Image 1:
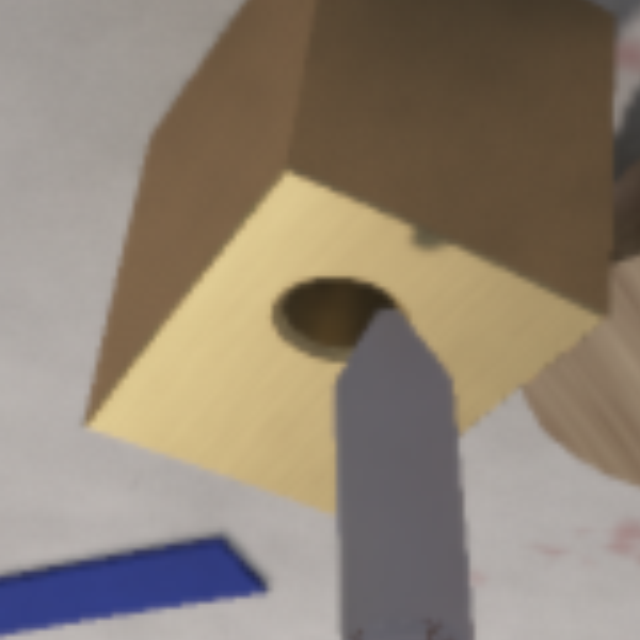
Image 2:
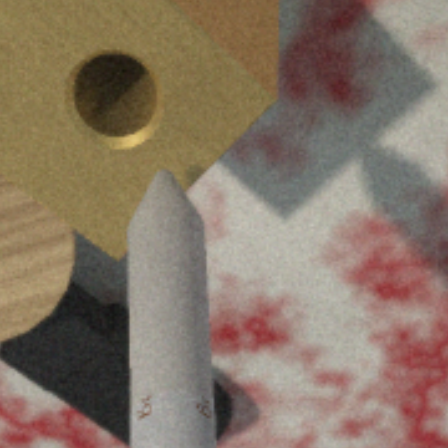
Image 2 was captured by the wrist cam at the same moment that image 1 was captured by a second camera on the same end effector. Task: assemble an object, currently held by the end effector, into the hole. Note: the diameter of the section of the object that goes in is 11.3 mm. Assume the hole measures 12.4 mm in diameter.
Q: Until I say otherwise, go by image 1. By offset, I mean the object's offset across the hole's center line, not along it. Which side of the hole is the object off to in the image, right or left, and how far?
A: Right, 4.8 mm
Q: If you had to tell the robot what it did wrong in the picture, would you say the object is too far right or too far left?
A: I'd say it's too far right.
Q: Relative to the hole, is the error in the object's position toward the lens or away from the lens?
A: Toward the lens
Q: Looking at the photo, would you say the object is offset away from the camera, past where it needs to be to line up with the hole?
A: No
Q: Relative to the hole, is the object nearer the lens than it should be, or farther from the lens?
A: Nearer
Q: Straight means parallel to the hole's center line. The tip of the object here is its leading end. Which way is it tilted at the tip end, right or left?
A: left
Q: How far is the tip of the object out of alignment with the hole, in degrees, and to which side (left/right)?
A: 6.6 degrees, left
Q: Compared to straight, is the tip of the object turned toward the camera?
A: No
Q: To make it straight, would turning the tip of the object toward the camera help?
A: Yes
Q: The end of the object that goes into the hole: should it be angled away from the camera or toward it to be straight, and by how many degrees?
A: Toward the camera, 7.3°
